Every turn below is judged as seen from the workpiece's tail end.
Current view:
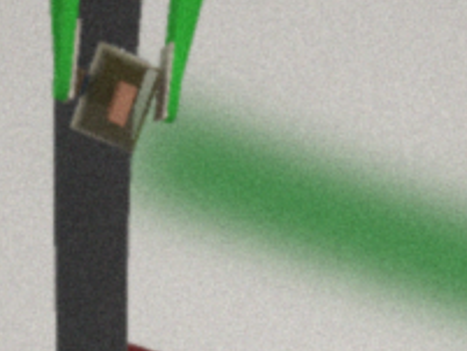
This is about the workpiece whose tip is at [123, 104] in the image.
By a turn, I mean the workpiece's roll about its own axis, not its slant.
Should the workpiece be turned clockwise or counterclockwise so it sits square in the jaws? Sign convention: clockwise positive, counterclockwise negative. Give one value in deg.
11
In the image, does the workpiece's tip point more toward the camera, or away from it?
toward
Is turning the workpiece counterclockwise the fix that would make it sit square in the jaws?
no
